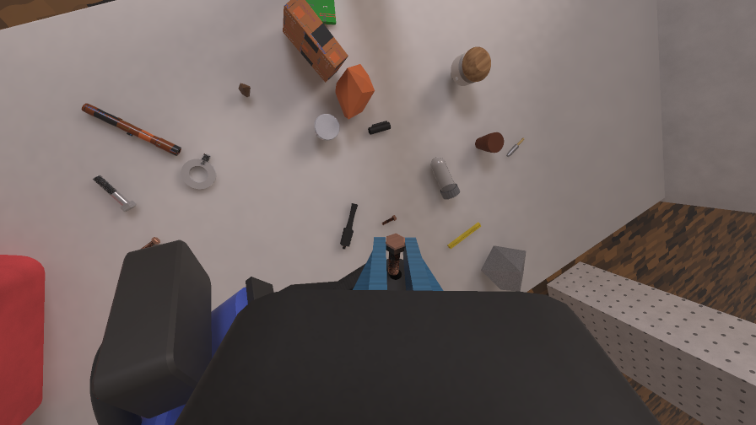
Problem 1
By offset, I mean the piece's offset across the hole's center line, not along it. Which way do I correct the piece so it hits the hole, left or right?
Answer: right
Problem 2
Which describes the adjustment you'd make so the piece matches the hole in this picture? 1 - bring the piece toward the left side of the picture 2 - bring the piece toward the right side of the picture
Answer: 2
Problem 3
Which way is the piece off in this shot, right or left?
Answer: It's off to the left.
